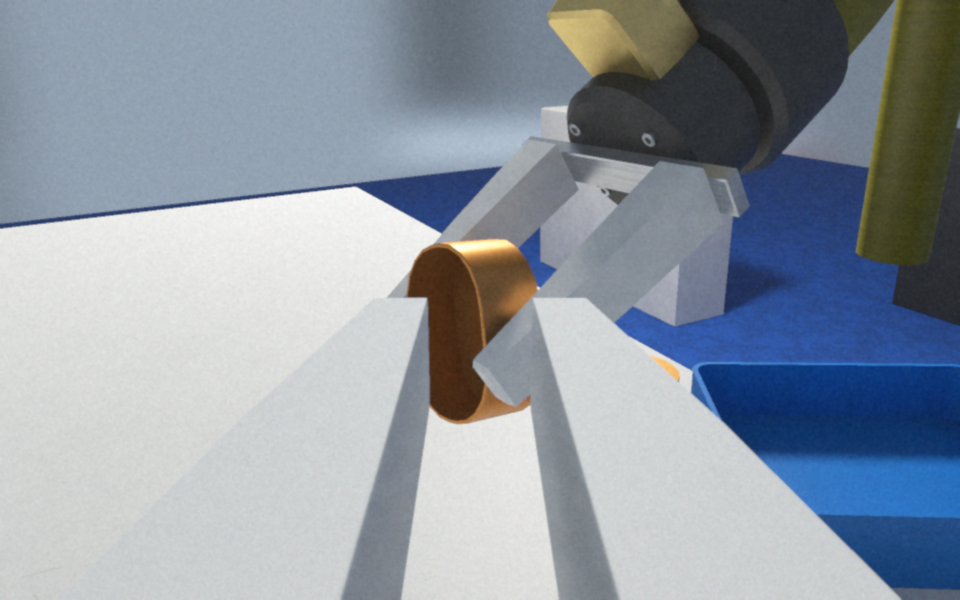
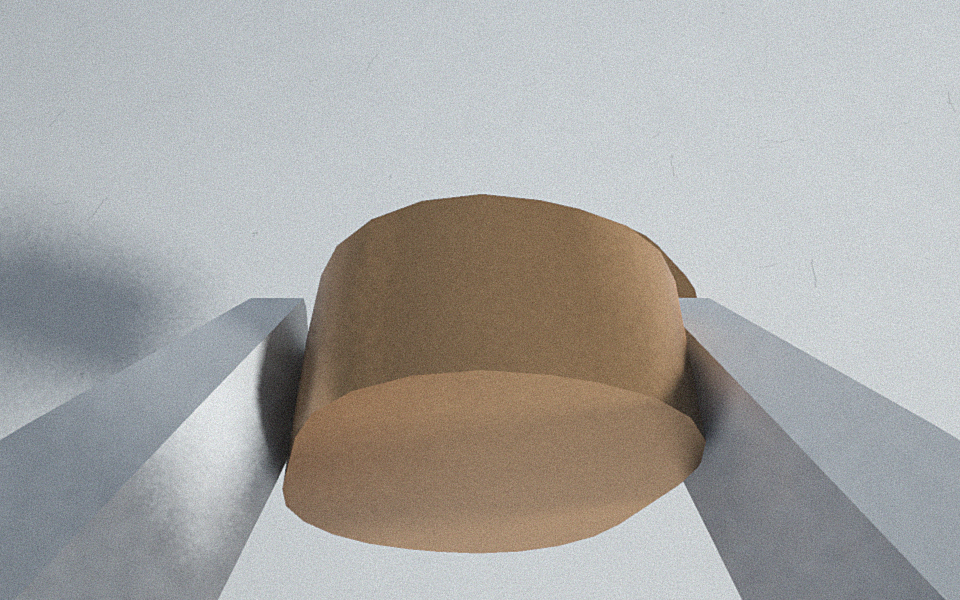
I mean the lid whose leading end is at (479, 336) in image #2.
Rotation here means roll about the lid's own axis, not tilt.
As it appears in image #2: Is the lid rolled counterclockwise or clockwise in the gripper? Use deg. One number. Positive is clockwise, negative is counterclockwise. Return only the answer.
18
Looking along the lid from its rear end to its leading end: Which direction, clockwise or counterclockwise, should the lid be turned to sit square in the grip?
Counterclockwise
